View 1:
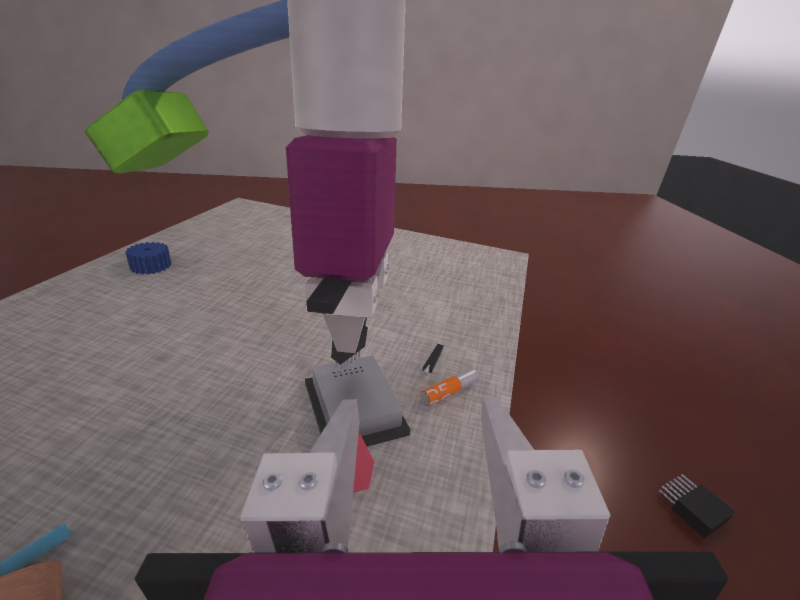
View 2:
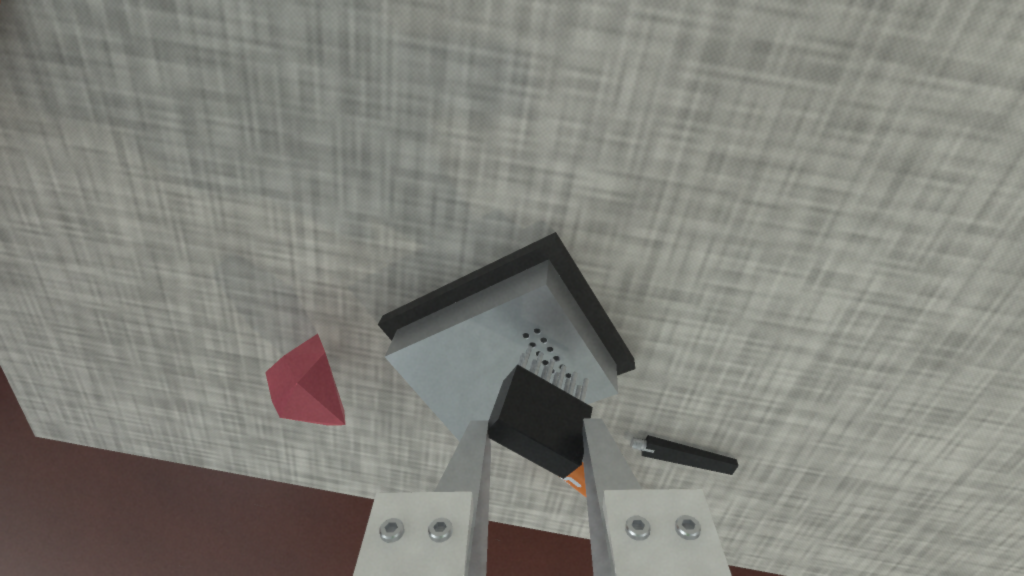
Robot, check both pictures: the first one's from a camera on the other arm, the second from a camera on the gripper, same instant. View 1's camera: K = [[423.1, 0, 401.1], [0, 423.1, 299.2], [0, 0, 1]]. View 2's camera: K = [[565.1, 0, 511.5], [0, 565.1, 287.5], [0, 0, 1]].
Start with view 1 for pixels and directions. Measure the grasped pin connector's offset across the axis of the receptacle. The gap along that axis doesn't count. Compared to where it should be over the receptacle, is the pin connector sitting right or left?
left
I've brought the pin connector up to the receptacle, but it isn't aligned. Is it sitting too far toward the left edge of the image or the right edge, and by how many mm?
The left edge, 1 mm
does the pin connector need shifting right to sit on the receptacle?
yes
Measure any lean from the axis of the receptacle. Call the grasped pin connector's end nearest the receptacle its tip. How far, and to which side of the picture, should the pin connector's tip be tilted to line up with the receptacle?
3° to the right
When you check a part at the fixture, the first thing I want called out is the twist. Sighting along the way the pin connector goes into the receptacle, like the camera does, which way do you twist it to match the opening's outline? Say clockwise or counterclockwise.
clockwise
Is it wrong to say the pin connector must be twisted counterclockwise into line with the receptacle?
Yes
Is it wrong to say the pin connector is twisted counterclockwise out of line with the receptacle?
No
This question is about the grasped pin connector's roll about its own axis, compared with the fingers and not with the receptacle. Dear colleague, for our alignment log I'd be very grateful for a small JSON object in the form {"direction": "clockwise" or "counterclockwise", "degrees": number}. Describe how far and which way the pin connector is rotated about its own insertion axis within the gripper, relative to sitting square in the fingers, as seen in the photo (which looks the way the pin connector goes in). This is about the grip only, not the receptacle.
{"direction": "clockwise", "degrees": 30}
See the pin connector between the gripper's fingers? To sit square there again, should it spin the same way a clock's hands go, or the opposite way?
It should spin the opposite way to a clock's hands, by 30°.
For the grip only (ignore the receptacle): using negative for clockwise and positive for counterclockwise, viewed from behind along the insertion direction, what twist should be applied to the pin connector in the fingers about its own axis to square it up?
30°
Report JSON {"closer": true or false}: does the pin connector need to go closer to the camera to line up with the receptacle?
{"closer": true}
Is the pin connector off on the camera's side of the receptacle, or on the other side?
the other side
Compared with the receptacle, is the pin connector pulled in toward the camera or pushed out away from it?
Pushed out
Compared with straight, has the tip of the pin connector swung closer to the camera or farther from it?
farther
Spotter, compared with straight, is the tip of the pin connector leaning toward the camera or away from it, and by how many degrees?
Away from the camera, 10°
